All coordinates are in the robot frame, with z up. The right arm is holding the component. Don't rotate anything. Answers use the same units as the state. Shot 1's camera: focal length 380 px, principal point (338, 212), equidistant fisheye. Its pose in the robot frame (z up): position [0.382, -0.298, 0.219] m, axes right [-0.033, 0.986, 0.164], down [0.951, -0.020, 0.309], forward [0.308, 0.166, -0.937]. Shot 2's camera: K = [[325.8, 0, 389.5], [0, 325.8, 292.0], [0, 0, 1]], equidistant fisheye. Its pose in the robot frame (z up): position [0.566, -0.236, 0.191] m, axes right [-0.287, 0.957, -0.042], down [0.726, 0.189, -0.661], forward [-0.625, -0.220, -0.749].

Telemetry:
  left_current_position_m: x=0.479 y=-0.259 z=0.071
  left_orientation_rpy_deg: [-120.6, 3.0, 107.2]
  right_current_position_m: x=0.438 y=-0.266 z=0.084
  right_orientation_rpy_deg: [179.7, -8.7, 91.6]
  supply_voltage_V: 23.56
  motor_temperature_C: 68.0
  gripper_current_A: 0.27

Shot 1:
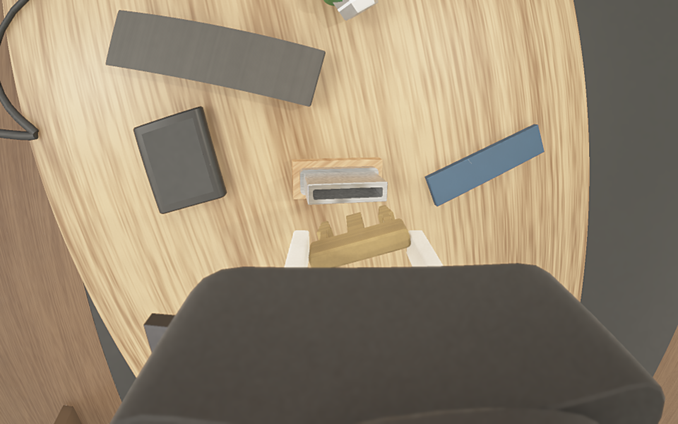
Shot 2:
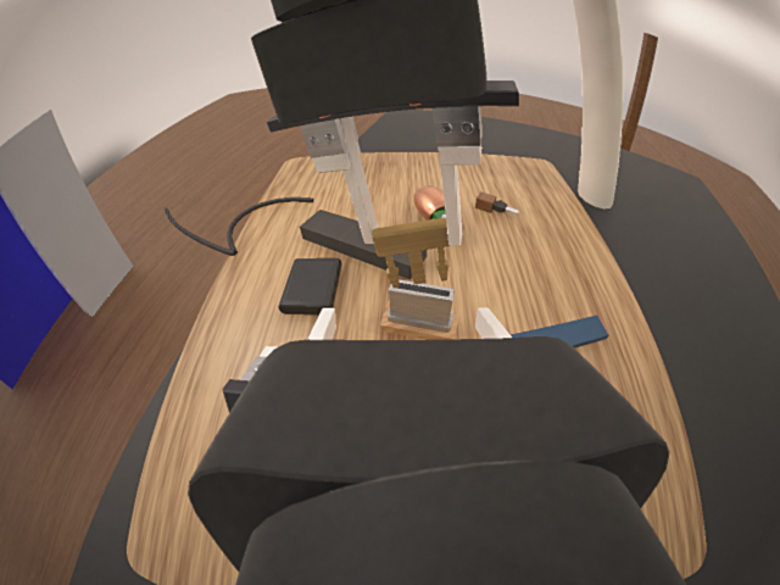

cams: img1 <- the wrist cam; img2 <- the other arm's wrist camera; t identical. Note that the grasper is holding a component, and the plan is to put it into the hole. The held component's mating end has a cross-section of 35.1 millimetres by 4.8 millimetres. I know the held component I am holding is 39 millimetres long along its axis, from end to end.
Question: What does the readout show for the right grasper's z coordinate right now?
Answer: 0.084 m

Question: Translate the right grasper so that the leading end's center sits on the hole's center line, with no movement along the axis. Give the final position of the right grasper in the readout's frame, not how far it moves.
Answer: x=0.430 y=-0.266 z=0.084
